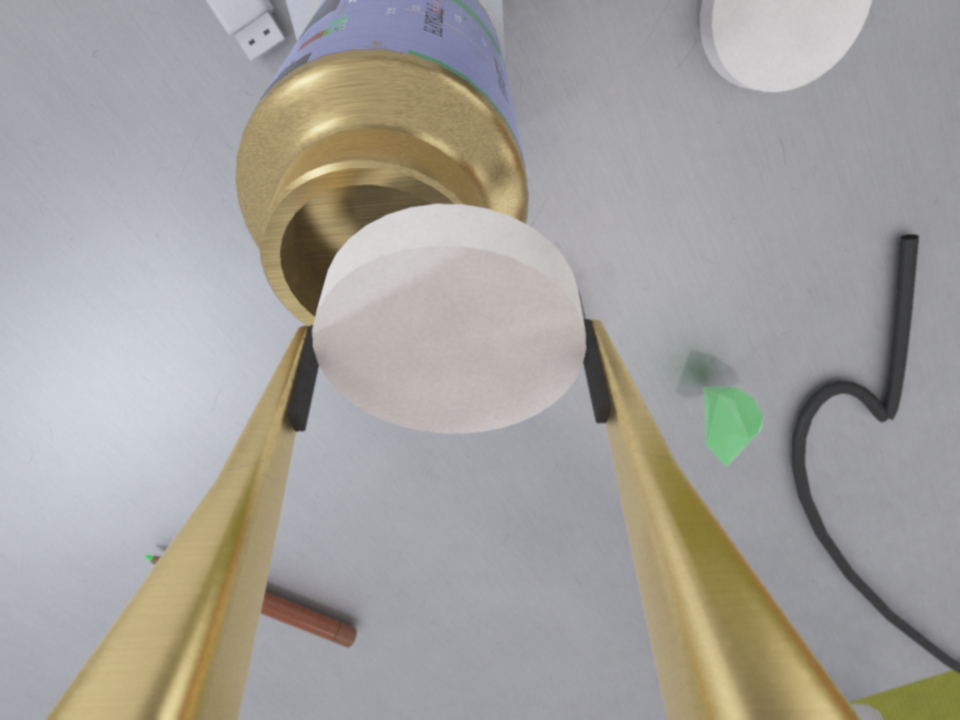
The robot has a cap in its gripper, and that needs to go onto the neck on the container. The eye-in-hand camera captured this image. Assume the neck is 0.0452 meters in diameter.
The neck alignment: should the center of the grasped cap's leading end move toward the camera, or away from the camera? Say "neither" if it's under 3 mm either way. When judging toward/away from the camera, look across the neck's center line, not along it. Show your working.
Leading end at [452, 312], neck at [376, 270]
Gap along the axis ≈ 5.3 mm
Pushed straight on, it lands at [452, 296]
Its miss has a component of 18.8 px away from the camera
Scale that way ≈ 3.95 px/mm
Offset = 18.8 / 3.95 = 4.8 mm
Answer: Toward

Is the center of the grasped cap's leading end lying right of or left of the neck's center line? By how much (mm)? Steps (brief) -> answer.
Leading end at [452, 312], neck at [376, 270]
Gap along the axis ≈ 5.3 mm
Pushed straight on, it lands at [452, 296]
Its miss has a component of 77.8 px right
Scale that way ≈ 4.94 px/mm
Offset = 77.8 / 4.94 = 15.7 mm
Answer: Right, 15.7 mm

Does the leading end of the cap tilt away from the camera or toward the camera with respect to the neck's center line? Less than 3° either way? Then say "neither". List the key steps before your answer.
If it were straight, the cap would be seen about 39° from end-on
It's seen about 43° from end-on
Its tail end leans 43 - 39 = 4° away from the camera, so its leading end points toward the camera
Answer: Toward

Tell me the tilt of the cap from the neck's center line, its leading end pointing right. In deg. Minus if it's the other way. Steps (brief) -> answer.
Leading end at [452, 312]
10 mm back along its center line: [450, 348]
If it were straight, that would be at [452, 346]
The difference has a component of 1.4 px left
At about 5.26 px/mm, that's 1.4 / 5.26 = 0.3 mm
Its tail end leans asin(0.3 / 10) = 2° that way, so its leading end points right
Answer: 2
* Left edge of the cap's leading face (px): [324, 299]
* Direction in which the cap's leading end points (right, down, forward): [0.00, -0.74, 0.67]
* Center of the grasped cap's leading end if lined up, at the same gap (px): [373, 286]
